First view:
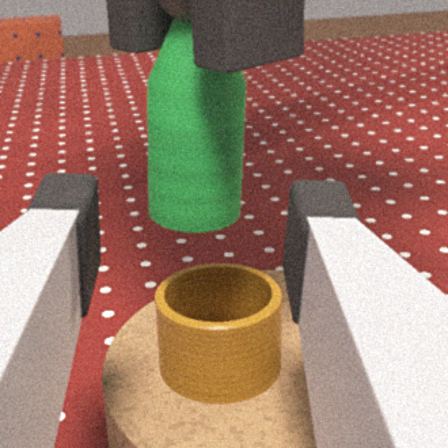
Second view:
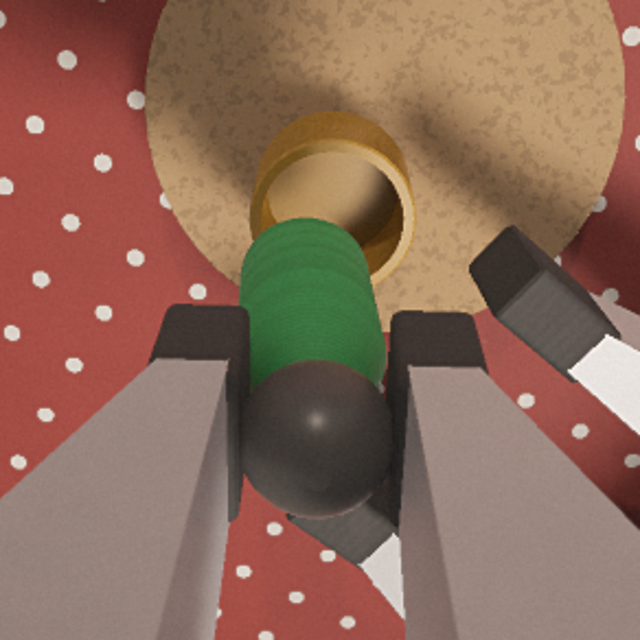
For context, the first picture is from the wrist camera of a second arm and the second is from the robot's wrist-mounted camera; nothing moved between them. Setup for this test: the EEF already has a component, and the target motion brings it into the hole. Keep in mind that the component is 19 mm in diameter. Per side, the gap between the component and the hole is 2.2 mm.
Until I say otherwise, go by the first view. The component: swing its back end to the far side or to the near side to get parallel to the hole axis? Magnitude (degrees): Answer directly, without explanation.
1° to the far side

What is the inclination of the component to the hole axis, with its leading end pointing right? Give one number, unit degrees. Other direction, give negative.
-3

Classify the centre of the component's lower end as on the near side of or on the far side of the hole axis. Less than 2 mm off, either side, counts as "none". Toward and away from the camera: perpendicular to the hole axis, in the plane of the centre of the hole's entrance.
none

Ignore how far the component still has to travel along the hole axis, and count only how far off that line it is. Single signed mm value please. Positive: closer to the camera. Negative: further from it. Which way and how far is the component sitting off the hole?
-1.5
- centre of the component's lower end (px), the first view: [194, 213]
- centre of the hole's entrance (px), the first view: [217, 292]
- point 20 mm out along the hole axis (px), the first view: [215, 207]
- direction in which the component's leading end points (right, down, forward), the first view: [-0.01, 0.92, 0.40]
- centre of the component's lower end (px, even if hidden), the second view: [304, 277]
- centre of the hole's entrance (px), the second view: [332, 221]
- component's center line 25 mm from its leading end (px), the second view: [309, 349]
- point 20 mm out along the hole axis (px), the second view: [331, 267]
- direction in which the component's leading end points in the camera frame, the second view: [-0.03, -0.41, 0.91]
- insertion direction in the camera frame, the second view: [0.02, -0.43, 0.90]
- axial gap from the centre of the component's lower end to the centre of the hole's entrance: 18.1 mm
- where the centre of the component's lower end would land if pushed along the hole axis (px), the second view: [307, 234]
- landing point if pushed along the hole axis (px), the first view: [197, 289]

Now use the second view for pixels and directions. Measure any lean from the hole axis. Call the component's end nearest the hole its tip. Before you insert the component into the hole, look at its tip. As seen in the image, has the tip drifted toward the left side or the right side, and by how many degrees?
The left side, 3 degrees

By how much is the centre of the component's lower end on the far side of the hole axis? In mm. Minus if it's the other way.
2.5

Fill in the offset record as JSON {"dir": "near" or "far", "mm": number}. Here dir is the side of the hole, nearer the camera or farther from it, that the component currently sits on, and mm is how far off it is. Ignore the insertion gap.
{"dir": "far", "mm": 2.5}
